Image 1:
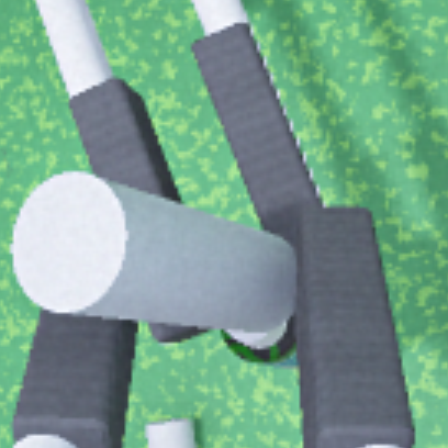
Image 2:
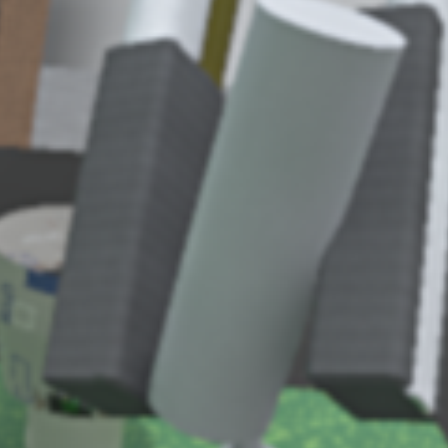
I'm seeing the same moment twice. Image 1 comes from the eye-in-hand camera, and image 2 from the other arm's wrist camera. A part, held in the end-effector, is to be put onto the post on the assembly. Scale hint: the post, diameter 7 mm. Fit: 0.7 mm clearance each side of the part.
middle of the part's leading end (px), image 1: (258, 282)
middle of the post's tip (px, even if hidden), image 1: (239, 312)
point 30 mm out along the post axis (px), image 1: (170, 281)
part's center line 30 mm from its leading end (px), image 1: (111, 251)
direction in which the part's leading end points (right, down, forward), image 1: [0.44, 0.06, 0.90]
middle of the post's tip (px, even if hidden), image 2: (248, 411)
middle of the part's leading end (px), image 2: (209, 407)
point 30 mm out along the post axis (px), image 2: (255, 88)
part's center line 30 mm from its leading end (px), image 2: (306, 95)
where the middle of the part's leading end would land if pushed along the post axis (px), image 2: (209, 422)
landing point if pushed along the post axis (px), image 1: (261, 284)
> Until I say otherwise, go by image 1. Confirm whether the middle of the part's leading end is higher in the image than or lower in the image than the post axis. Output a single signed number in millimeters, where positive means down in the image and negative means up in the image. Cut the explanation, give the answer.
-3
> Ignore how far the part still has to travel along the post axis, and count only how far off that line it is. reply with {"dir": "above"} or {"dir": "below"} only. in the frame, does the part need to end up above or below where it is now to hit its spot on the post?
{"dir": "below"}
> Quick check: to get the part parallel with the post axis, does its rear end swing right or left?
right
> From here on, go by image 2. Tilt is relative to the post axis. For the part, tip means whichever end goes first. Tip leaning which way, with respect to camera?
Away from the camera.
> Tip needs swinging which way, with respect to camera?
Toward the camera.
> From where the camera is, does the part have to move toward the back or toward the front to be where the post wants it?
back
